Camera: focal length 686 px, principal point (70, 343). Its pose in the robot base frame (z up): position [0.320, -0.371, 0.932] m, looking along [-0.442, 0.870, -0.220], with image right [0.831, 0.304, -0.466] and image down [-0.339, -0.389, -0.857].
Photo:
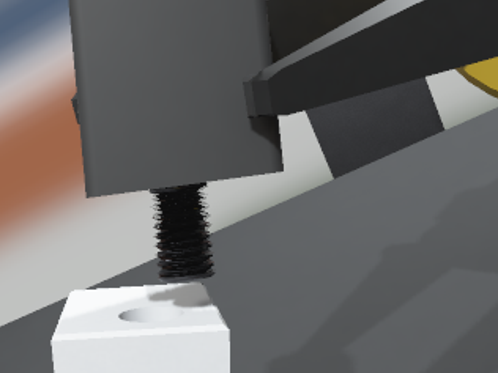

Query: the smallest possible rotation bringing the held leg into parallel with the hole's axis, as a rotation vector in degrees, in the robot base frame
[2, 4, -1]

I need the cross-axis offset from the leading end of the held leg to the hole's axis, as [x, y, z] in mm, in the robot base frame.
[-4.5, -1.6, 2.0]

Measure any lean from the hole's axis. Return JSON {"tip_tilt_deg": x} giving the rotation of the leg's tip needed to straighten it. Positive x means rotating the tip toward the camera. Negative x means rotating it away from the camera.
{"tip_tilt_deg": -3}

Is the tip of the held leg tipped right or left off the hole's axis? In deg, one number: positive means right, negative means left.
3

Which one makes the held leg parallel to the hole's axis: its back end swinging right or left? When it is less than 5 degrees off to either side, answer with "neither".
neither

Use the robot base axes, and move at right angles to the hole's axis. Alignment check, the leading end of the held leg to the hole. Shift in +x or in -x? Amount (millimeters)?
4.5 mm -x

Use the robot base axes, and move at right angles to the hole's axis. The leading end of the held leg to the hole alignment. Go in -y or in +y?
-y

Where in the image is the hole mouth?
(150, 314)

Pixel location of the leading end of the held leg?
(186, 277)

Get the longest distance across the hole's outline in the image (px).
65

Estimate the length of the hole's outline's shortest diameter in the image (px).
15

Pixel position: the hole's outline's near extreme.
(150, 322)

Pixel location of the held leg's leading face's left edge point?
(158, 280)

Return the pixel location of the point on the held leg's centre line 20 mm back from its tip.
(172, 125)

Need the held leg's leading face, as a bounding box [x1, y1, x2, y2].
[158, 272, 215, 282]

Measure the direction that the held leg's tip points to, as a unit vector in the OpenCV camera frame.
[0.13, 0.97, 0.21]

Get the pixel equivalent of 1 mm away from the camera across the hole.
1.7

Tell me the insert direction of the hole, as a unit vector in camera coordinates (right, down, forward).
[0.08, 0.96, 0.27]

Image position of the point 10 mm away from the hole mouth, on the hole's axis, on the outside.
(146, 242)

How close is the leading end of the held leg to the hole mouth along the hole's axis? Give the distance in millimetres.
4.7 mm

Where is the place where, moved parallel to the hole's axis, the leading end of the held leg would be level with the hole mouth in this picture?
(188, 311)
